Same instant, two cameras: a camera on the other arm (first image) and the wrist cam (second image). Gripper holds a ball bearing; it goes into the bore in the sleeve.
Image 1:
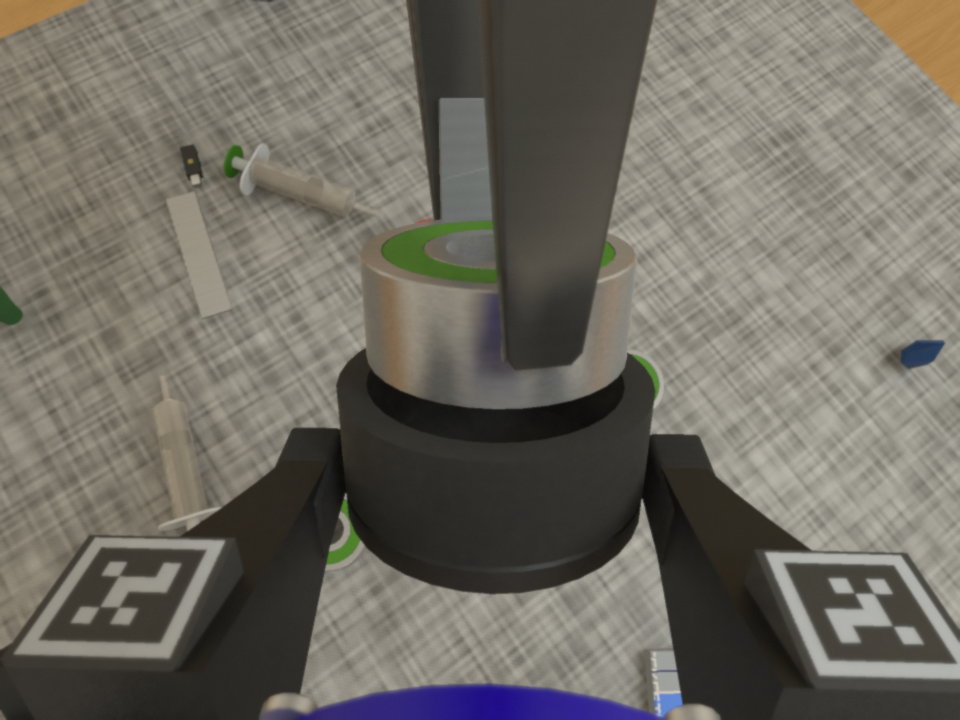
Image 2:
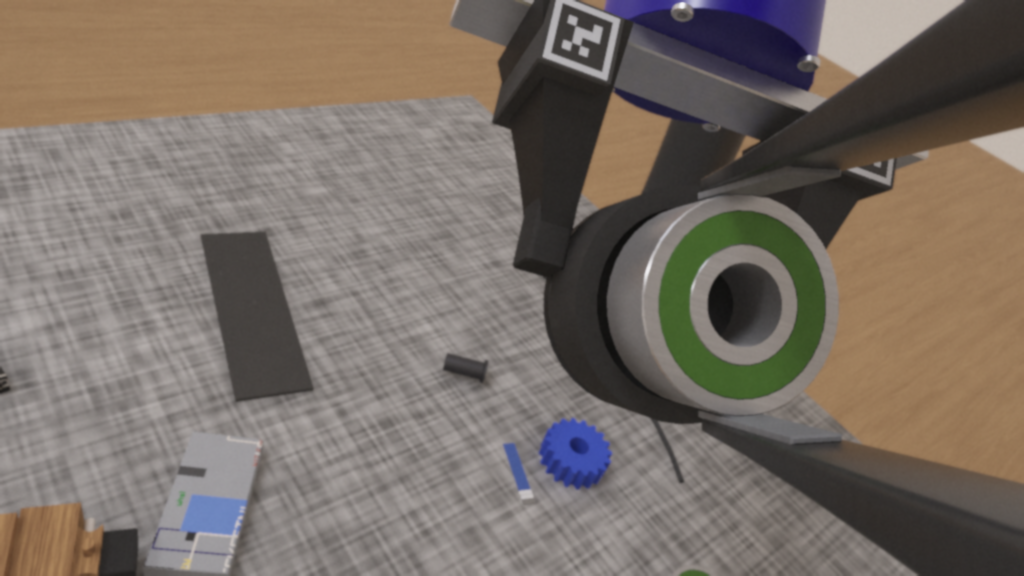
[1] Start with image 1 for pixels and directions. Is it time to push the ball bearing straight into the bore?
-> Yes. It's lined up and straight, so guide it straight in.
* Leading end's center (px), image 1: (496,347)
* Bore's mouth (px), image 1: (495,375)
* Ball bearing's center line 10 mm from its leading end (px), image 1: (497,289)
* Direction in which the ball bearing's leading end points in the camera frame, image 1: [-0.01, 0.91, 0.42]
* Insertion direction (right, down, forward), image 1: [0.00, 0.91, 0.42]
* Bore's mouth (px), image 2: (688,304)
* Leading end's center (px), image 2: (699,304)
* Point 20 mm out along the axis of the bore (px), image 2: (739,304)
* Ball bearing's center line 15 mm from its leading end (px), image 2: (739,304)
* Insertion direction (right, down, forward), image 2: [-0.26, 0.01, 0.97]
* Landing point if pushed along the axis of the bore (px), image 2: (687,304)
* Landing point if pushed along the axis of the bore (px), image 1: (495,375)
